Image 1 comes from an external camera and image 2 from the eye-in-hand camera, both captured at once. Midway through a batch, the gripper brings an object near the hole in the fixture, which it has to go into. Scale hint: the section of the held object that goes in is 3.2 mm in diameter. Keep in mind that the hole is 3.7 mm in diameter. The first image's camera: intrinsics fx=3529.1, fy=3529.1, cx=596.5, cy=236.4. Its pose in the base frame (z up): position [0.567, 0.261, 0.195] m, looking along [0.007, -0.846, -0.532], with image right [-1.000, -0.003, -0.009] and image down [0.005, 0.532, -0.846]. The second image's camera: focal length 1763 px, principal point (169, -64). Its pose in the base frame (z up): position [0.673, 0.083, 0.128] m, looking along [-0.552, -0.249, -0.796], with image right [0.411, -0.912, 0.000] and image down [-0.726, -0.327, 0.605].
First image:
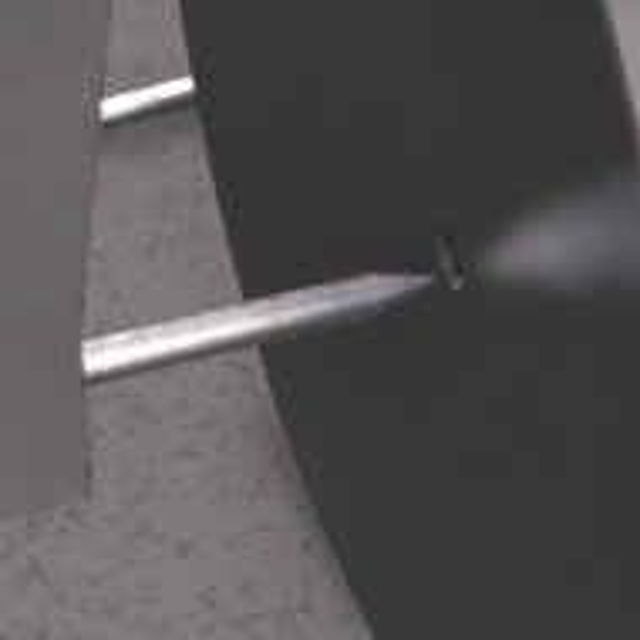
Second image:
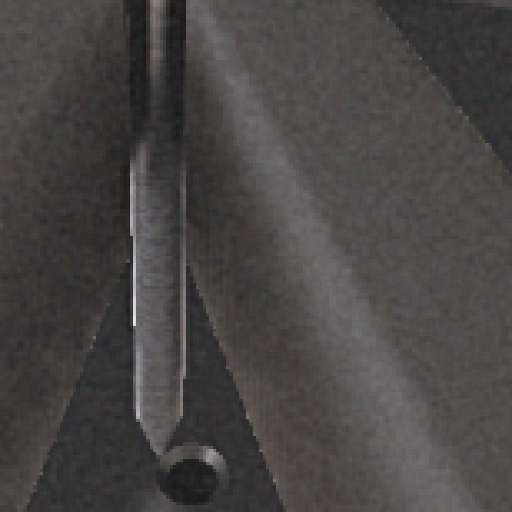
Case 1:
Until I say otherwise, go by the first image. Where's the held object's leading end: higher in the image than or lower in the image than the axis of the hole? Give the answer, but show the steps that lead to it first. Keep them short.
Tip at (433, 279), hole at (448, 256)
Gap along the axis ≈ 2.1 mm
Pushed straight in, it lands at (459, 273)
Its miss has a component of 18.5 px toward the bottom of the picture
Scale that way ≈ 13.45 px/mm
Offset = 18.5 / 13.45 = 1.4 mm
Final answer: Lower
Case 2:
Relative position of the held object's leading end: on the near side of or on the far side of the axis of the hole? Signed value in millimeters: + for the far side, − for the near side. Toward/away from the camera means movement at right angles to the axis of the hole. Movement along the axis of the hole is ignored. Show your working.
The first image: tip at (433, 279), hole at (448, 256)
The second image: tip at (159, 453), hole at (192, 474)
Let g be the gap along the axis, d the offset away from the first image's camera, and s the offset downward in the first image
s ≈ 1.4 mm
In the first image it looks 1.5 mm out along the axis: 0.95 g + 0.3 d = 1.5
In the second image it looks -2.2 mm across the axis (right is positive): 0.81 d - 0.58 s = -2.2
Solving: g = 2.1 mm, d = -1.7 mm
Final answer: -1.7
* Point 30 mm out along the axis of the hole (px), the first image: (60, 351)
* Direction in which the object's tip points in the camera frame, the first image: [0.91, -0.22, 0.34]
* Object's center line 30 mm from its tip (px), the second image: (157, 133)
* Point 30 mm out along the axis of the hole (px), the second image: (196, 160)
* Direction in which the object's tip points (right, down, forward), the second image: [0.00, 0.80, 0.61]
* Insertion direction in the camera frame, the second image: [0.00, 0.80, 0.61]
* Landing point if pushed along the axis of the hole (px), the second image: (159, 472)
